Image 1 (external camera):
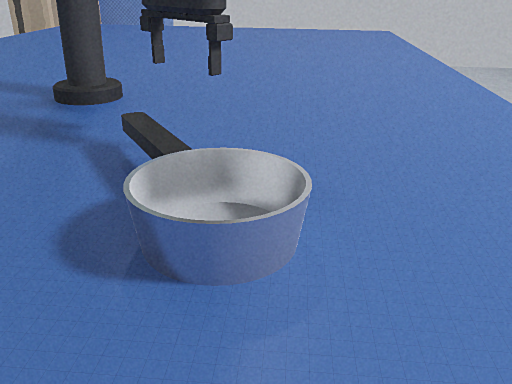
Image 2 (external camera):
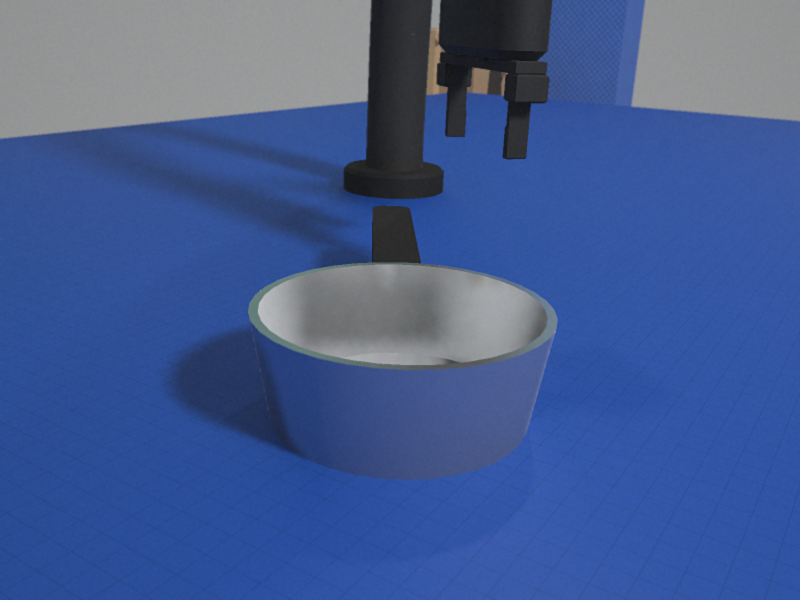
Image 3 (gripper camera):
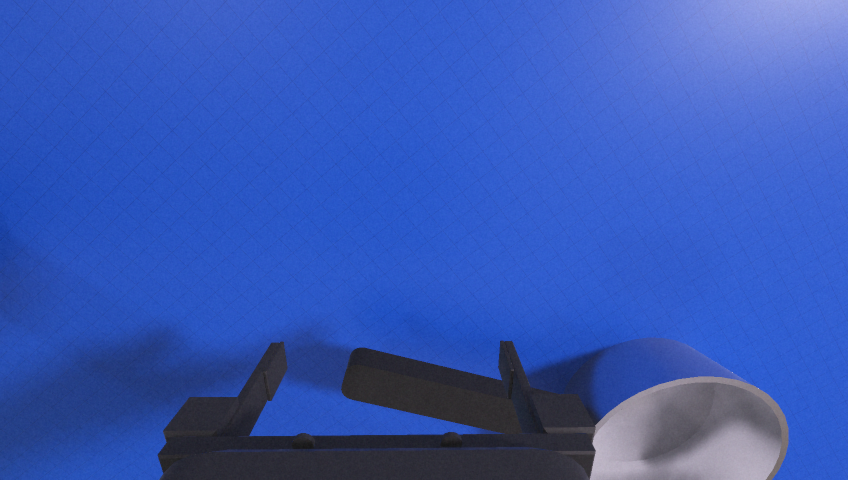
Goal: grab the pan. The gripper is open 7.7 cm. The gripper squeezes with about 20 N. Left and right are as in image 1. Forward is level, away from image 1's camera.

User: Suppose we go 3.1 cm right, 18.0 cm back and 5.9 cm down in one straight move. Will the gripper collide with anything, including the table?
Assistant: Yes
